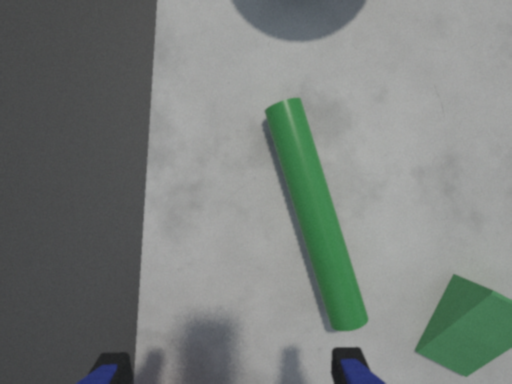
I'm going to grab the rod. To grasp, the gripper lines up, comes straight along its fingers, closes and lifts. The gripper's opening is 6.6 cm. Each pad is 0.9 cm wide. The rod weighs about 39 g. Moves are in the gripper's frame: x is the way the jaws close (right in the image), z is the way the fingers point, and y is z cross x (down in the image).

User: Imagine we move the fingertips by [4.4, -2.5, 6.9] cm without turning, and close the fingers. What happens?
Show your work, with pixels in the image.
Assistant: Open fingertips: [259, 218] and [384, 215]
Their height above the table: 1.7 cm
Way in: clear.
The fingers overlap it by 0.5 cm from their tips.
They meet a corner or a slope.
That's too steep for friction to hold.
Answer: It slips out of the fingers as they lift.

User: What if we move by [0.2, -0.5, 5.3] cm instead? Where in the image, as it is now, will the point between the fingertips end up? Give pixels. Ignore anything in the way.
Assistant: [243, 269]

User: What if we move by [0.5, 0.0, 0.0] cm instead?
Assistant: [247, 362]
